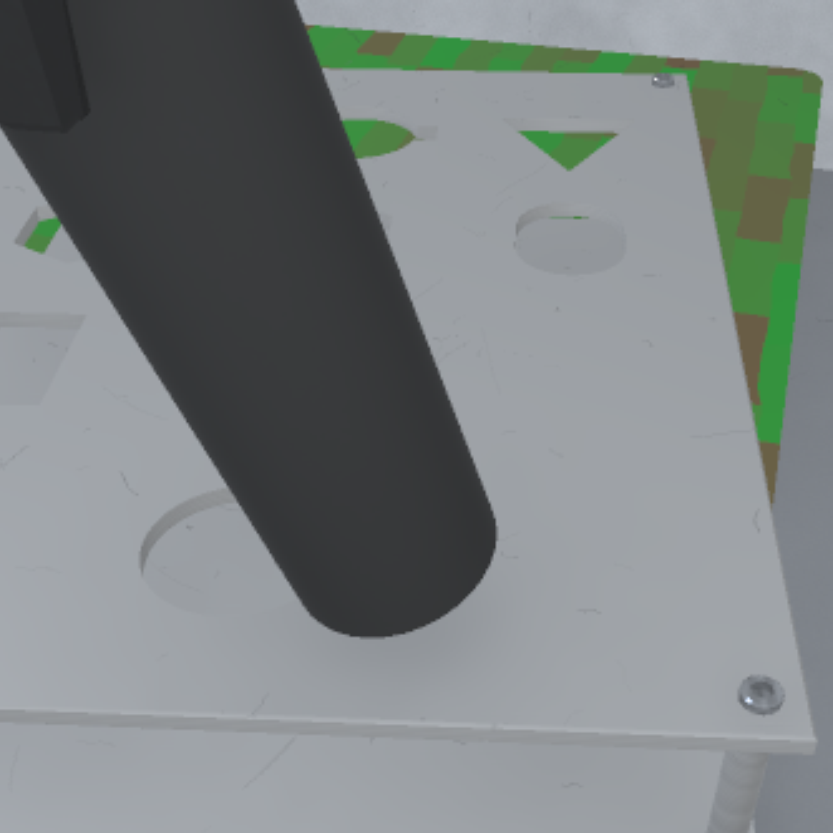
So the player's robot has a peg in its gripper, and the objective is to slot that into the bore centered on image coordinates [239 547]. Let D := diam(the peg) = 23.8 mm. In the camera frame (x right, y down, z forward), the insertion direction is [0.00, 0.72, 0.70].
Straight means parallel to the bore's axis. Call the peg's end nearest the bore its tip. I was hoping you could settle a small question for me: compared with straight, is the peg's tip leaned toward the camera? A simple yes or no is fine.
No
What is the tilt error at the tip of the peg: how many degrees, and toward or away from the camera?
6° away from the camera
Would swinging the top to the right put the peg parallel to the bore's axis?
yes
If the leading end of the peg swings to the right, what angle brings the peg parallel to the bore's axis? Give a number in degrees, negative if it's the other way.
-16
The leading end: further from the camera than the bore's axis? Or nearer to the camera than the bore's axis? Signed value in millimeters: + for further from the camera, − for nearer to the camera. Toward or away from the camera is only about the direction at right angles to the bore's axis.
-15.6
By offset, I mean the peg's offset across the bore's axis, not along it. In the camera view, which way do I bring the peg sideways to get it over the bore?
To the left
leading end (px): x=394, y=550
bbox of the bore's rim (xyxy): [139, 486, 337, 616]
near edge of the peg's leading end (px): x=412, y=631
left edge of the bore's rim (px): x=139, y=558
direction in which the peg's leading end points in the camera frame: [0.26, 0.58, 0.77]
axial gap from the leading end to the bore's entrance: 10.5 mm
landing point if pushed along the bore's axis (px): x=398, y=616
